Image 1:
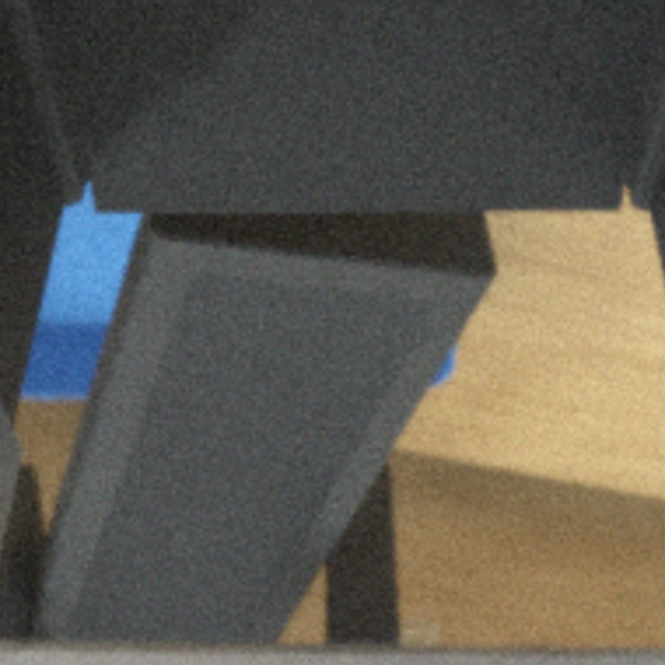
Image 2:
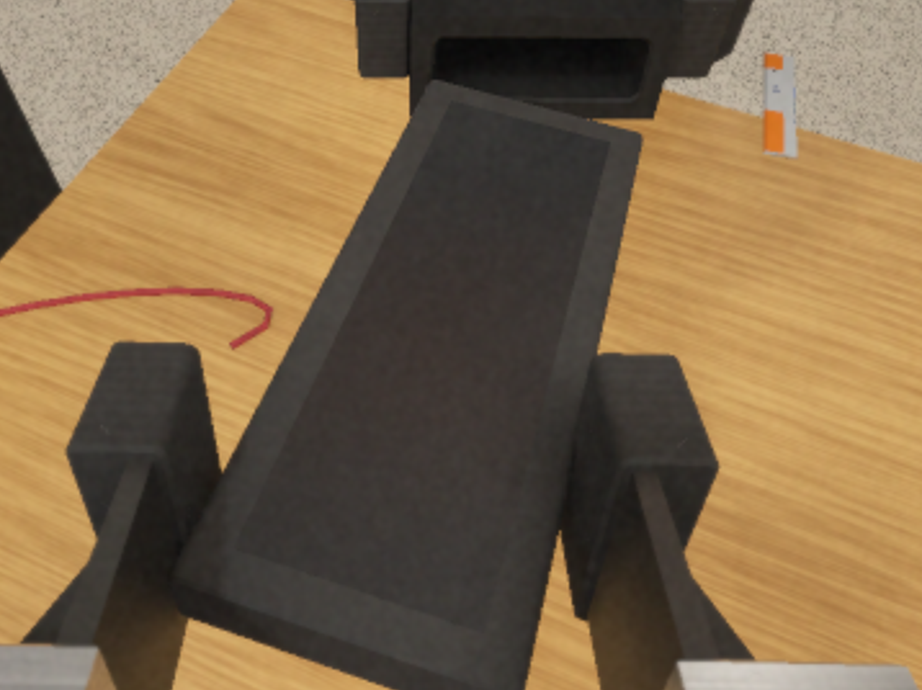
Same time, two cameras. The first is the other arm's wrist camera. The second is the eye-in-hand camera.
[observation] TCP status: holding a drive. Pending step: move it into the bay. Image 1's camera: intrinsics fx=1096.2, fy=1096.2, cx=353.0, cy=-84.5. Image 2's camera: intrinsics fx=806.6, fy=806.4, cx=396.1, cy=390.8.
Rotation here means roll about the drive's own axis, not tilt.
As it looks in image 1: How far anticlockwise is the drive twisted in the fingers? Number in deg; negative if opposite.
+4
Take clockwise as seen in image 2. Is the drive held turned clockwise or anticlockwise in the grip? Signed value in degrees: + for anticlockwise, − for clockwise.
-4
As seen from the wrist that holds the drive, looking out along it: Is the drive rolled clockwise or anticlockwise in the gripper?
clockwise
